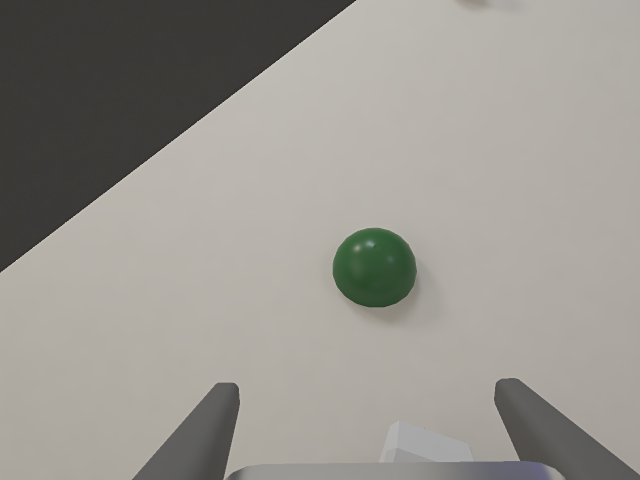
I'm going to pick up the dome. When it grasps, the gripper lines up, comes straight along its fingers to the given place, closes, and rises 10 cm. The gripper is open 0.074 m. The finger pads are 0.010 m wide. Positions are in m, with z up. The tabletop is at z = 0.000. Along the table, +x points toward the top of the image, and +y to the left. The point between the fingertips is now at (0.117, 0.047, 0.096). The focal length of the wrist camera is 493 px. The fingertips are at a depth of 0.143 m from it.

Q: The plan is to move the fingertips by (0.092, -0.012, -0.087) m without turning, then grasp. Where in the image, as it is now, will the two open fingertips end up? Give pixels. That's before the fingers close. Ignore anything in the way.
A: (303, 265) and (441, 262)

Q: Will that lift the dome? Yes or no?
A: Yes

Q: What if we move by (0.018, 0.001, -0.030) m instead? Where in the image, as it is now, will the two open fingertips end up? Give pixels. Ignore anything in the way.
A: (254, 367) and (459, 363)

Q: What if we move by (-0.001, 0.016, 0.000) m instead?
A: (185, 399) and (441, 396)

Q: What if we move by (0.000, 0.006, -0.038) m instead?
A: (239, 423) and (447, 421)
